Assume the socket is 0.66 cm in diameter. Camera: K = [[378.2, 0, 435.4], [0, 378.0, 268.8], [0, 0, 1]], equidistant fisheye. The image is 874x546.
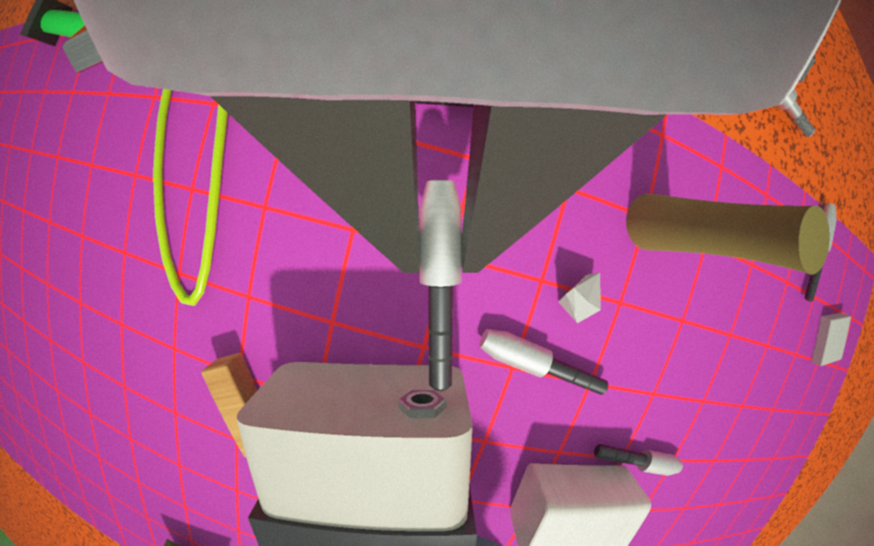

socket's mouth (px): (422, 398)
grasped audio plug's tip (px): (440, 387)
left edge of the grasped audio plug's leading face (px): (432, 387)
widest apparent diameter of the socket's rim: 23 px
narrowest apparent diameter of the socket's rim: 11 px
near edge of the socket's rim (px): (422, 404)
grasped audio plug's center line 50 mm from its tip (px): (440, 203)
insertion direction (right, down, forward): [0.00, 0.99, 0.15]
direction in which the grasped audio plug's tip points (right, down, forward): [0.00, 0.99, 0.15]
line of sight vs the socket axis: 62 degrees
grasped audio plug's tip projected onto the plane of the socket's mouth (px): (440, 401)
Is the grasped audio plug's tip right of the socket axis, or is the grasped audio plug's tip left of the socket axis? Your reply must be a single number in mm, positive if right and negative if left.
5
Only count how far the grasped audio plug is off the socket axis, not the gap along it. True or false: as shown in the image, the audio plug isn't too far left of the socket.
True
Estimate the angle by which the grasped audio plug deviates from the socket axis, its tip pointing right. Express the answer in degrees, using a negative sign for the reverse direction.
0
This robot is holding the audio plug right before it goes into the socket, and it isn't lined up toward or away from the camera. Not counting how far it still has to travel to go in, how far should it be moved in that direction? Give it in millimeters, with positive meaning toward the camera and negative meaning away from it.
-1 mm
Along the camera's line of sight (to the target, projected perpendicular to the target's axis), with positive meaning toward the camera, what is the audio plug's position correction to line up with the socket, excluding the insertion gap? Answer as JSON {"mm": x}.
{"mm": -1}
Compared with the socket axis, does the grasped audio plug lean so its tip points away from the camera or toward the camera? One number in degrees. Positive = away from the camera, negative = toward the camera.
0
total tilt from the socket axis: 0 degrees
